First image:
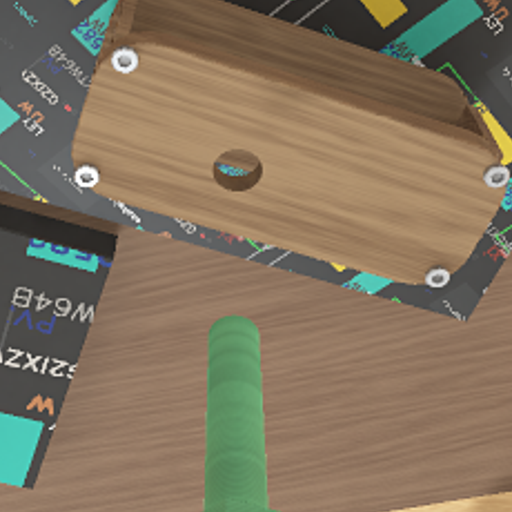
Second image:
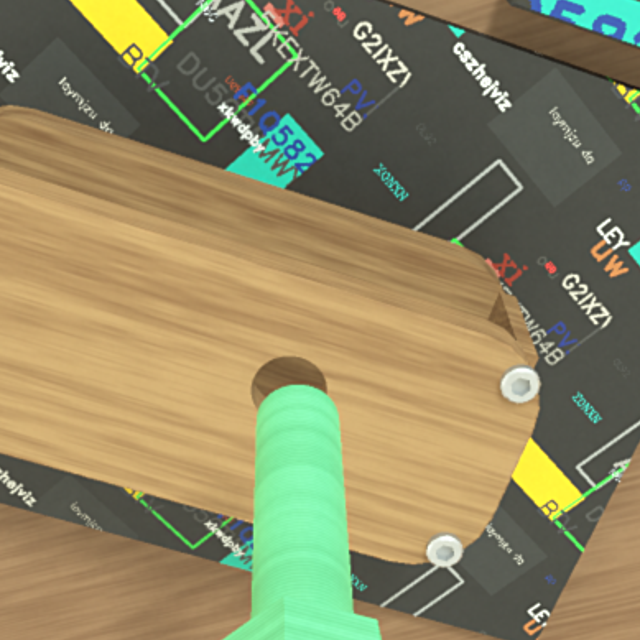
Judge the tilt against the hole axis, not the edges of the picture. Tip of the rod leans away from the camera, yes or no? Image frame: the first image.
Yes
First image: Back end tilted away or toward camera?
toward
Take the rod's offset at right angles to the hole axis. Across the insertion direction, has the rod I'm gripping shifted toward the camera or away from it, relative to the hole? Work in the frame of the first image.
It has shifted away from the camera.
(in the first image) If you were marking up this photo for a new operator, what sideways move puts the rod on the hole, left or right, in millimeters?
Right, 2 mm
